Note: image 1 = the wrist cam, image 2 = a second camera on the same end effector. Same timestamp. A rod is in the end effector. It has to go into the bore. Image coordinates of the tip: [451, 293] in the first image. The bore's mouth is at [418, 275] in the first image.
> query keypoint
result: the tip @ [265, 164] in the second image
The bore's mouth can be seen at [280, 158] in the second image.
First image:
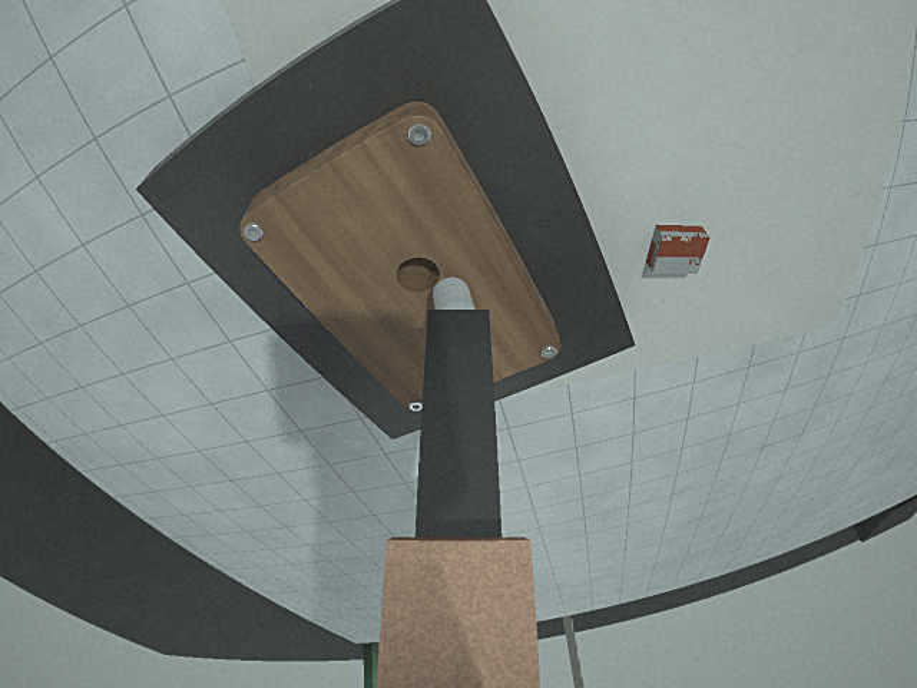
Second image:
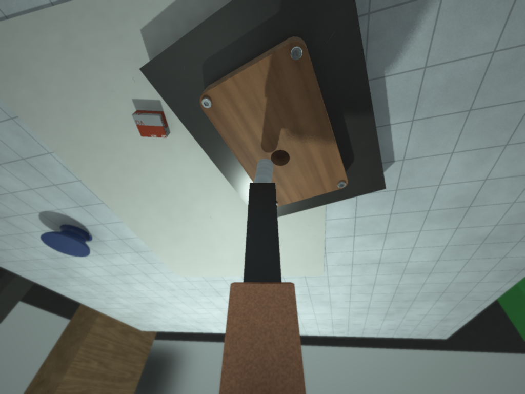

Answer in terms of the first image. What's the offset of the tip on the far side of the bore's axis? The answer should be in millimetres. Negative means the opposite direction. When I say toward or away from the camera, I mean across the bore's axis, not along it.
+0.8
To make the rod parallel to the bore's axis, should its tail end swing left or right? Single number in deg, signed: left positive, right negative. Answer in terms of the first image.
+3
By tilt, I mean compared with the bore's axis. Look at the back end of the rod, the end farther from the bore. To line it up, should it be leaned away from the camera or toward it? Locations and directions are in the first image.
Away
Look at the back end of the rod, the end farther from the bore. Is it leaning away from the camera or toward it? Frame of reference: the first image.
Toward it
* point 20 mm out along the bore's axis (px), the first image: [419, 317]
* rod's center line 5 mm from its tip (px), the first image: [453, 302]
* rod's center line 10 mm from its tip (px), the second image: [263, 175]
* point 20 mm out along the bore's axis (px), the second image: [279, 175]
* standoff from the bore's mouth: 9.5 mm
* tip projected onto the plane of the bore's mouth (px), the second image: [266, 156]
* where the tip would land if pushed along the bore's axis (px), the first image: [448, 274]
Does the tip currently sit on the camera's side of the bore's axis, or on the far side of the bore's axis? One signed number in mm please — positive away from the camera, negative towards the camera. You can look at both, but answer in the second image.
-0.3
